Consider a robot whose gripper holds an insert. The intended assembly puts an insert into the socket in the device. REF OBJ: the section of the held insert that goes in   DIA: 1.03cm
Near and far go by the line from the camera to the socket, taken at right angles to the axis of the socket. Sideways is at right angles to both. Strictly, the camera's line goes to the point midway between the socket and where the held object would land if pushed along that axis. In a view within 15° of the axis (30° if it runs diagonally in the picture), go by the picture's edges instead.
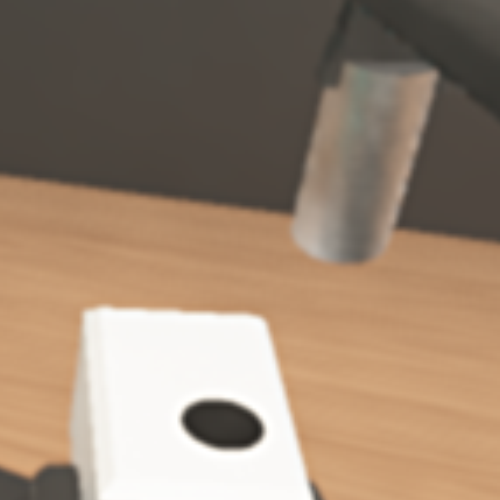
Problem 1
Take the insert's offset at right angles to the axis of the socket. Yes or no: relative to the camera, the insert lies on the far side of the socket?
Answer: Yes

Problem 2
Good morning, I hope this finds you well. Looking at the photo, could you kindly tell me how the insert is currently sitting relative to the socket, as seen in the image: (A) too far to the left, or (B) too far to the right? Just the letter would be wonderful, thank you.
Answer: B

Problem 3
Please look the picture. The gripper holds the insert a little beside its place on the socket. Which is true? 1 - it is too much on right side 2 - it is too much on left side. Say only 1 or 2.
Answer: 1
